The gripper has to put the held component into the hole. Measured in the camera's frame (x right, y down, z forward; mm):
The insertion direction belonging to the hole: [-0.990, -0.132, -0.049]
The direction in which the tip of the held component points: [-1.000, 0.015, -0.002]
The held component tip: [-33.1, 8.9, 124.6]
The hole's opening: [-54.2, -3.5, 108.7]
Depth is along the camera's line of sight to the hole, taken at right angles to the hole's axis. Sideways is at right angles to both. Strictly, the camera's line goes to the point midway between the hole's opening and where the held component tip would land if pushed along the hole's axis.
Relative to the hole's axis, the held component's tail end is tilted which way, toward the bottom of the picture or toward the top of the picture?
Up
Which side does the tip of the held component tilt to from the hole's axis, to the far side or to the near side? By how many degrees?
3° to the far side
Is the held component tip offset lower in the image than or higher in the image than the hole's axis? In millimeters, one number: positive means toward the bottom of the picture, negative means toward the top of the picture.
8.4
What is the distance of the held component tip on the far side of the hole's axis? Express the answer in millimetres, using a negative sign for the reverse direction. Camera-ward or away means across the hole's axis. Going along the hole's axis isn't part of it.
15.5
